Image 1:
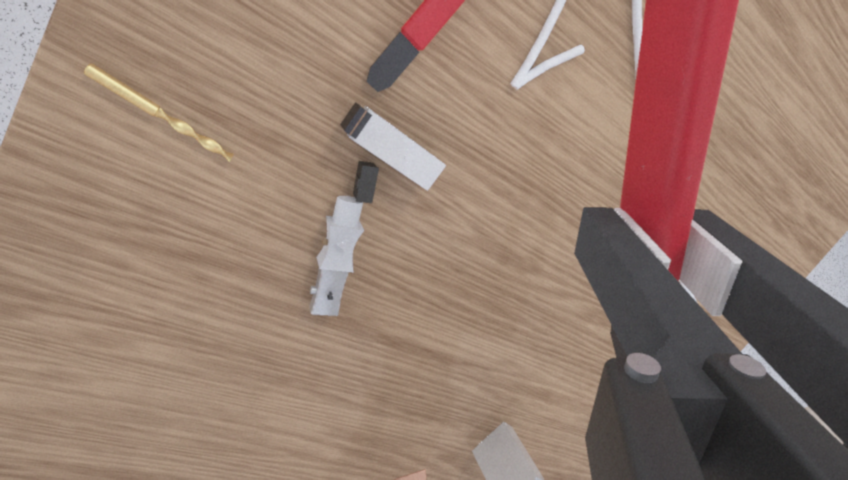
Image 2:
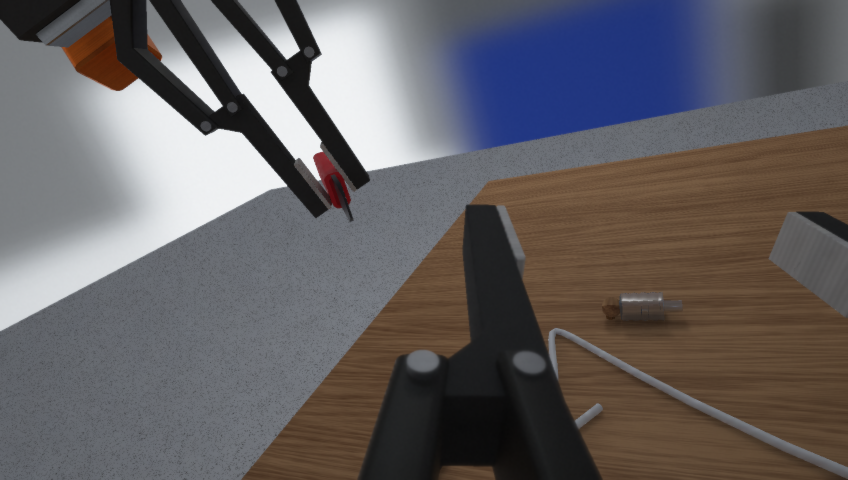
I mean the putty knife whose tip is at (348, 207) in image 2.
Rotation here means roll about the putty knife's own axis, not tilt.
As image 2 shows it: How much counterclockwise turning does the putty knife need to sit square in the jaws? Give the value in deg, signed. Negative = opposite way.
17.9
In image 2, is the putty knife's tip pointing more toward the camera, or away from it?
toward
